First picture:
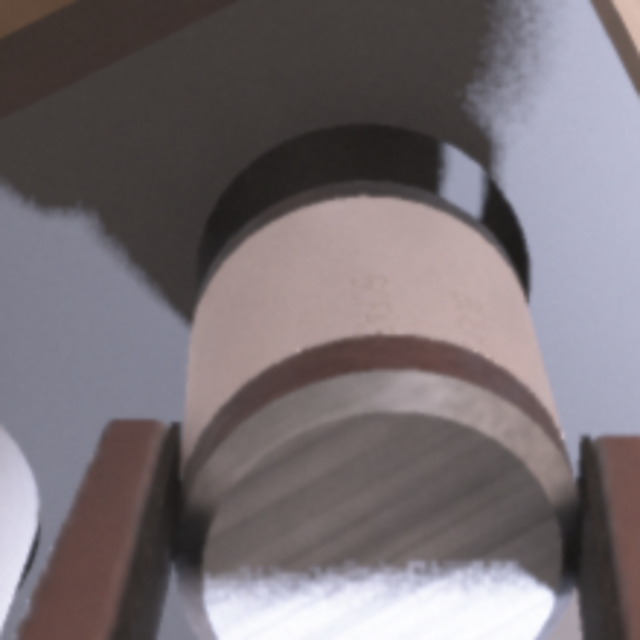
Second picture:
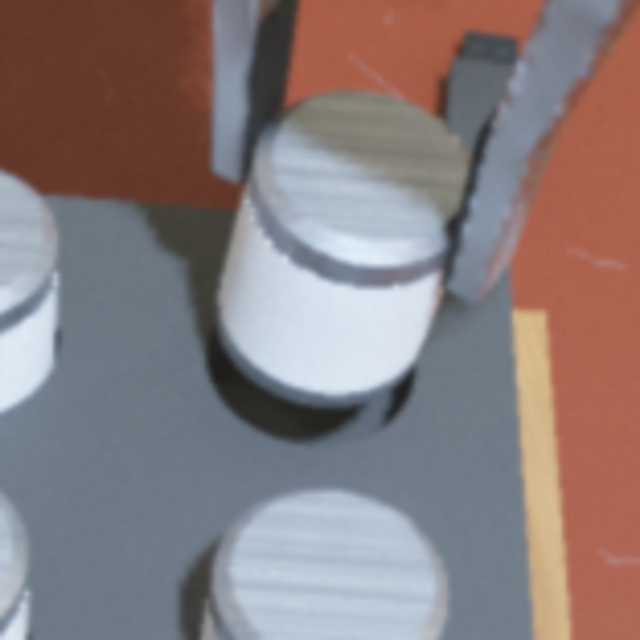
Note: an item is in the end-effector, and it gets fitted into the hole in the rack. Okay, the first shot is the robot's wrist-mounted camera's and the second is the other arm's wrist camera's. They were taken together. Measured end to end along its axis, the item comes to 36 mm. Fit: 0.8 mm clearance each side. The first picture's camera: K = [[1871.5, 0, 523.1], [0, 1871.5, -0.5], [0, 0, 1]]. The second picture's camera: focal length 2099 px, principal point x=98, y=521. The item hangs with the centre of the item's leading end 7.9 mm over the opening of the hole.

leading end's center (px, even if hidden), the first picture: x=359, y=323
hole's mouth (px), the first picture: x=364, y=280
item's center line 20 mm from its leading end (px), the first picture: x=371, y=444
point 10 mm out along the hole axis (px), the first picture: x=360, y=329
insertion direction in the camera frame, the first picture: [-0.05, -0.30, 0.95]
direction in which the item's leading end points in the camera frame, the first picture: [-0.13, -0.32, 0.94]
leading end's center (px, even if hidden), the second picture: x=315, y=329
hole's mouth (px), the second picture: x=310, y=361
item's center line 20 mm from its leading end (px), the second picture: x=344, y=243
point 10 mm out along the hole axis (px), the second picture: x=319, y=318
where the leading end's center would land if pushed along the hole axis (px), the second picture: x=308, y=363
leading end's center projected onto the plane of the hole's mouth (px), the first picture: x=363, y=284

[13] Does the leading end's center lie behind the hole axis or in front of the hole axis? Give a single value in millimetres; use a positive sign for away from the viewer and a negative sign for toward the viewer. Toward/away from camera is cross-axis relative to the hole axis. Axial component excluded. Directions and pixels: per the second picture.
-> 0

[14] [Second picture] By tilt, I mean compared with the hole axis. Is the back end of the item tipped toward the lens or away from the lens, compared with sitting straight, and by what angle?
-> Toward the lens, 3°

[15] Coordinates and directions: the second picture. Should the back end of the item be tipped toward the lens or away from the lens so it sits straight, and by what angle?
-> Away from the lens, 3°
